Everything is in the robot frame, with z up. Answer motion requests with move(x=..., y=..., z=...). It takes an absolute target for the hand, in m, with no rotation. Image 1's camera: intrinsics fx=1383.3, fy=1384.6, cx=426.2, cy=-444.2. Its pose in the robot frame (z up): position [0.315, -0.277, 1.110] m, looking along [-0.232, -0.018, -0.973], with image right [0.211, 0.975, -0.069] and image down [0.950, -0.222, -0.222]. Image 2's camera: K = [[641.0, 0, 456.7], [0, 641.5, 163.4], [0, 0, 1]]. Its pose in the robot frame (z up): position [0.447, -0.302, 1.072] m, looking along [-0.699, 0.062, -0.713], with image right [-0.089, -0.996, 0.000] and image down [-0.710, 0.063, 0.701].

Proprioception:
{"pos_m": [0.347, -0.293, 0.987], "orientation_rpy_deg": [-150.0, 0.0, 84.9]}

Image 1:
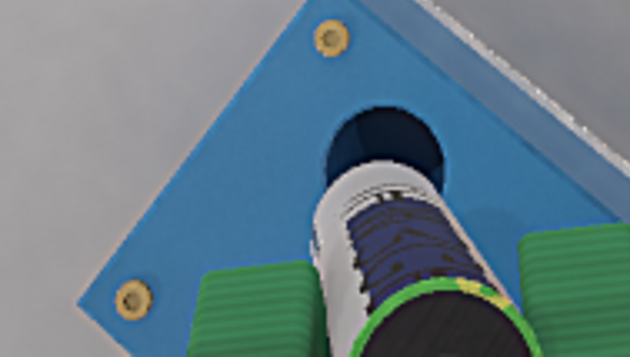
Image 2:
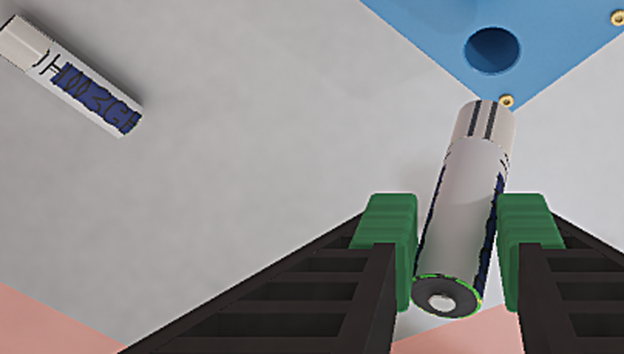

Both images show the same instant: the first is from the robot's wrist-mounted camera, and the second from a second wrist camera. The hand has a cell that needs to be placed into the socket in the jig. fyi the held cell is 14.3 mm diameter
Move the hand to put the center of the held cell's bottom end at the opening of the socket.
move(x=0.346, y=-0.295, z=0.957)
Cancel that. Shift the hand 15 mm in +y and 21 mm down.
move(x=0.347, y=-0.278, z=0.966)
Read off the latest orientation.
[-150.0, 0.0, 84.9]
